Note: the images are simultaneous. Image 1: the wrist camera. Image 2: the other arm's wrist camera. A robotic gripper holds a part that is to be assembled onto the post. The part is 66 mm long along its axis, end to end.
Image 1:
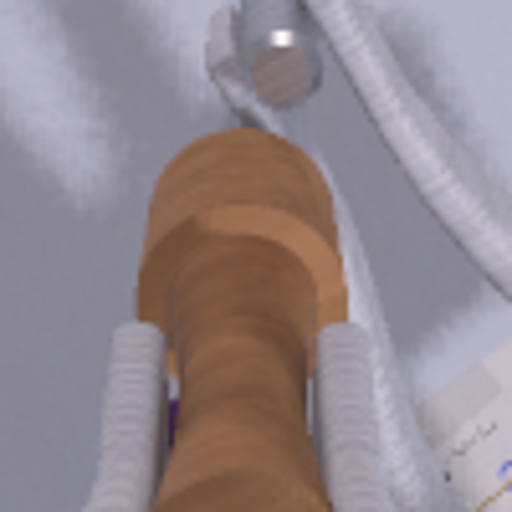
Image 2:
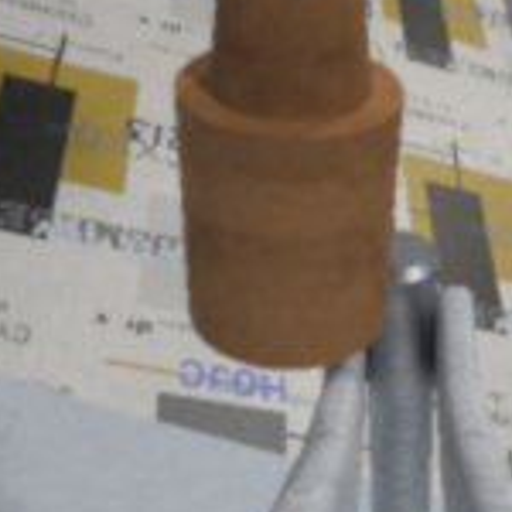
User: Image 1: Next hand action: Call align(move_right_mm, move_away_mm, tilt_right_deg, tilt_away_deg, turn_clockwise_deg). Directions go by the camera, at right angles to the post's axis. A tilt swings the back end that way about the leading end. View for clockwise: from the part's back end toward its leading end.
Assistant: align(4.5, -15.0, 0, 9, 0)
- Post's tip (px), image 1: x=282, y=75
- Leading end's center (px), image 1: x=241, y=217
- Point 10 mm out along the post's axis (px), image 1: x=284, y=118
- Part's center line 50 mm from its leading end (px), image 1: x=242, y=445
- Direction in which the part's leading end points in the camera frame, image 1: [0.00, -0.44, 0.90]
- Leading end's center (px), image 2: x=288, y=310
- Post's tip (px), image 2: x=400, y=249
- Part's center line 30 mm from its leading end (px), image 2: x=291, y=9
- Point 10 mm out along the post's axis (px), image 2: x=400, y=172
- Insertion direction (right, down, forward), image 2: [0.00, 0.69, 0.72]
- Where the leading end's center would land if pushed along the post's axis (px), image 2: x=289, y=321
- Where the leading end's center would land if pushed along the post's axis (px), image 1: x=241, y=210
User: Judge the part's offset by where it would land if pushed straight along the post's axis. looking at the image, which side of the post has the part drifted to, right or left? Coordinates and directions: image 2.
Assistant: left
